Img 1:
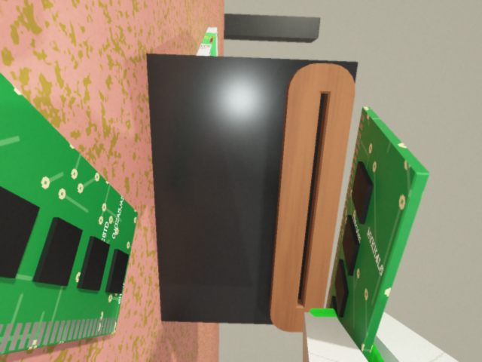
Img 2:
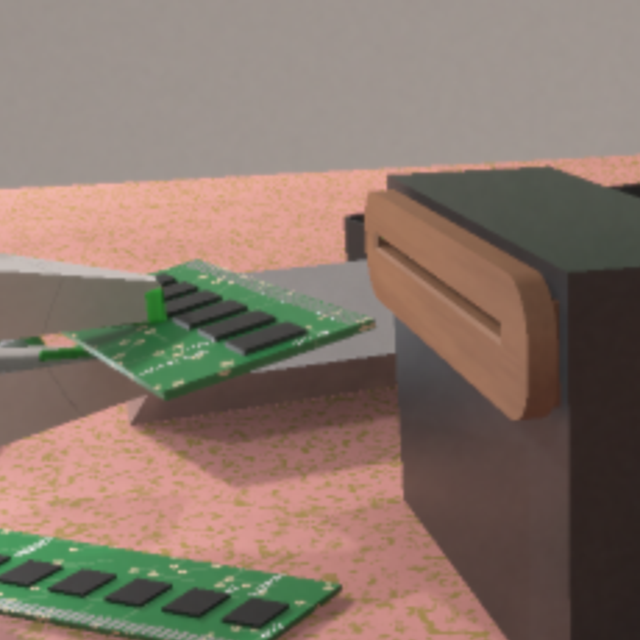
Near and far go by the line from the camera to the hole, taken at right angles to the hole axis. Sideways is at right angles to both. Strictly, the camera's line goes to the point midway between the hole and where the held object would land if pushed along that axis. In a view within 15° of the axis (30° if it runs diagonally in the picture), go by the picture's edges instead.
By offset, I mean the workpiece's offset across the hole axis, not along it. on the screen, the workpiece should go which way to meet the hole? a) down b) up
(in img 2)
a

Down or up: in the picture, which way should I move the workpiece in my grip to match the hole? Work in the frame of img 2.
down

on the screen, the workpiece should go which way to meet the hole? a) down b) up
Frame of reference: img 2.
a

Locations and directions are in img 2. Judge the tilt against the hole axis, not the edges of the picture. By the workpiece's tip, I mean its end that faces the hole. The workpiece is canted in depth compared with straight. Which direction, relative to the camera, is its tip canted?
Away from the camera

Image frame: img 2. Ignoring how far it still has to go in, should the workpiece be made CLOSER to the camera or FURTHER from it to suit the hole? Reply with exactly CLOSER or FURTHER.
FURTHER

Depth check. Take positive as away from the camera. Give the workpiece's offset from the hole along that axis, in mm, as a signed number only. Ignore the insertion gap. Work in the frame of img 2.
-2.5

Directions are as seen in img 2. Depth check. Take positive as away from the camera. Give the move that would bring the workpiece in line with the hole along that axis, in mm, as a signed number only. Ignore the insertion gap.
+2.5

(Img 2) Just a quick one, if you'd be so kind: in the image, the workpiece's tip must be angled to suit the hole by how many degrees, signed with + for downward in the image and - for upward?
+13°

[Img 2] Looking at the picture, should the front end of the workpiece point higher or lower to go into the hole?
lower
